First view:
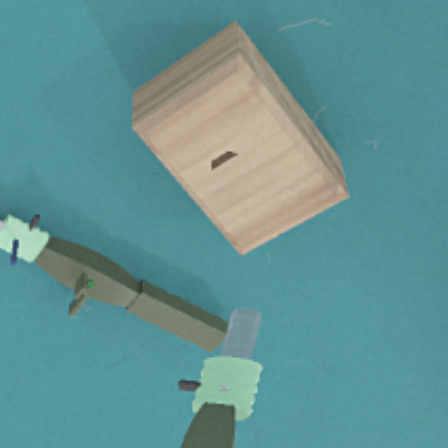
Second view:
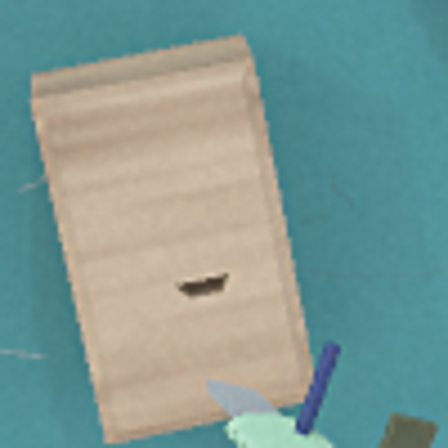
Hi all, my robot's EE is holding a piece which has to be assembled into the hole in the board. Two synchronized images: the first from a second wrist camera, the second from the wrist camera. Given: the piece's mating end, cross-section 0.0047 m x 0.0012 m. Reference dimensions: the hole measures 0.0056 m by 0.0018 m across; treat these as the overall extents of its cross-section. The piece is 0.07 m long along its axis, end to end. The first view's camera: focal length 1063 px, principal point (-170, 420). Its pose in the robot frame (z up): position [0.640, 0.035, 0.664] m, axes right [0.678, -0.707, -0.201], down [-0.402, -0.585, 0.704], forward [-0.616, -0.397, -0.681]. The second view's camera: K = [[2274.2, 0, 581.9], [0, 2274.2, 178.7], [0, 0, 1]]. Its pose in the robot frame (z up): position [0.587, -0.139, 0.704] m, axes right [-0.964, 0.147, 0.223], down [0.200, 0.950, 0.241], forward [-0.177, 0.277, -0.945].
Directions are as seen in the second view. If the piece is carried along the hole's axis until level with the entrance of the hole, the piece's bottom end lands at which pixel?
(196, 256)

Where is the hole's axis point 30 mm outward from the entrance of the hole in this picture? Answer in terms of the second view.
(225, 381)

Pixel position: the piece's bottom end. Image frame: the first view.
(247, 310)

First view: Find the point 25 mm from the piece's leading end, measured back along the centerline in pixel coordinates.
(216, 425)

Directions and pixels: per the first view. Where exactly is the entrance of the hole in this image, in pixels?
(222, 159)

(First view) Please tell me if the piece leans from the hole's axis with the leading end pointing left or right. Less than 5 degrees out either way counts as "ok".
Right

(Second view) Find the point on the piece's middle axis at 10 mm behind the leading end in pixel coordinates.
(267, 427)

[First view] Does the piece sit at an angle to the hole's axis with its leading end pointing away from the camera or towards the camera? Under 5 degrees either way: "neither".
neither

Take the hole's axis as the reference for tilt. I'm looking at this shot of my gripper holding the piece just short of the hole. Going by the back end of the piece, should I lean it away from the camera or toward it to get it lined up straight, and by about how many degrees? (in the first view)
Toward the camera, 4°

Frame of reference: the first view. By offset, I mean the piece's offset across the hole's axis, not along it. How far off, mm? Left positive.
-1.6 mm

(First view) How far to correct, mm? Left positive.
1.6 mm

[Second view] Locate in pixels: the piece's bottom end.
(227, 389)

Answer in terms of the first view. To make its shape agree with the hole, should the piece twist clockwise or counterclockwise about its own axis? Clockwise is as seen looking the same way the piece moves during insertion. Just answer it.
Counterclockwise

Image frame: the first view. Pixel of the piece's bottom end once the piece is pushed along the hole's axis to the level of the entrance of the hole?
(232, 171)

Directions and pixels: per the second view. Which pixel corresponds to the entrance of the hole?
(203, 287)

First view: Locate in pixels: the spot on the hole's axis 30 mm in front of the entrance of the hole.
(231, 253)

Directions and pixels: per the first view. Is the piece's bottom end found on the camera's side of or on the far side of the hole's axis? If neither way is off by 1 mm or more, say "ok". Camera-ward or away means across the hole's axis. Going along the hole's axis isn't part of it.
Far side

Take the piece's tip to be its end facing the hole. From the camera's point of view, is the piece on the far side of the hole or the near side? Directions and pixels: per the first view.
The far side

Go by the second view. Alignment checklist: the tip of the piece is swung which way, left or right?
left
